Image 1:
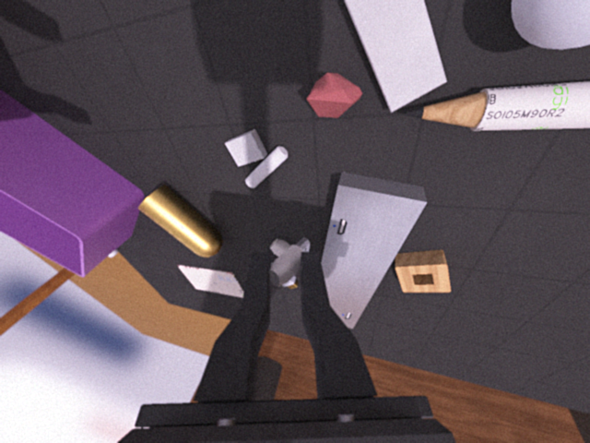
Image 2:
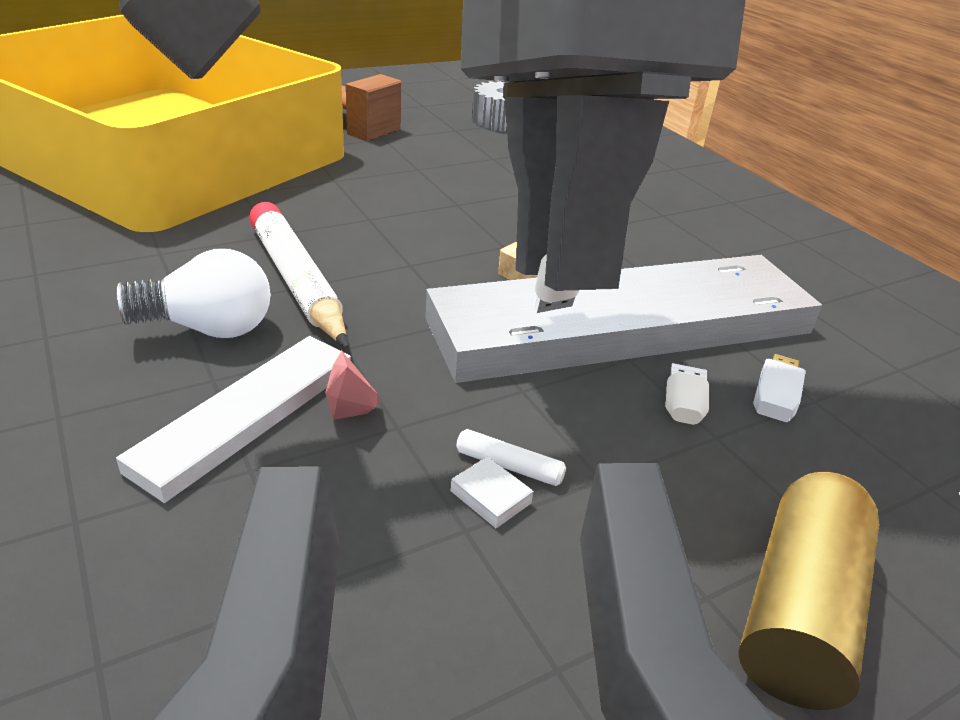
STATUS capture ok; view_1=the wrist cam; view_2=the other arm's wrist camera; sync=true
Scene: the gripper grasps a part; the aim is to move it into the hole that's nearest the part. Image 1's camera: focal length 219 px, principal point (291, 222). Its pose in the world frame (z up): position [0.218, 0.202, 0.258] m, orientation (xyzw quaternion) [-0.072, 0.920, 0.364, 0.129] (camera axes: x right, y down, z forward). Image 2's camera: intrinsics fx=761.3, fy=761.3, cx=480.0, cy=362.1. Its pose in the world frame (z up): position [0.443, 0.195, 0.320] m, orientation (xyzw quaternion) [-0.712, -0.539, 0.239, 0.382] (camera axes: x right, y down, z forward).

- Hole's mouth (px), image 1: (342, 227)
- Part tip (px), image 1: (306, 247)
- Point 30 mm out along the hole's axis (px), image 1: (335, 263)
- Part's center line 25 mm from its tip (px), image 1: (279, 273)
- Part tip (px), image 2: (552, 305)
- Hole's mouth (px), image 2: (525, 330)
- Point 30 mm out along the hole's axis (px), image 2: (534, 264)
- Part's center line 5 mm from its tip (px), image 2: (554, 297)
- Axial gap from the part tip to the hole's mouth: 23.2 mm
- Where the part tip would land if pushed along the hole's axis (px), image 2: (544, 356)
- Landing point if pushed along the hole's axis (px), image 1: (314, 221)
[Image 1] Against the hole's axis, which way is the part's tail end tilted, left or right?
Left
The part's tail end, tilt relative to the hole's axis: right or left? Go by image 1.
Left
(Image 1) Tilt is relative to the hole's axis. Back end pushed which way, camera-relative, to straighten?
Away from the camera.
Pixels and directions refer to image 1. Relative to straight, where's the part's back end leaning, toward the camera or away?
It's leaning toward the camera.
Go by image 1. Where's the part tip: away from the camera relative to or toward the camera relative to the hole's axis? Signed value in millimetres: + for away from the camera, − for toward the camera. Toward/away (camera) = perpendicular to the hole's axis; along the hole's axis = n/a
+1.4
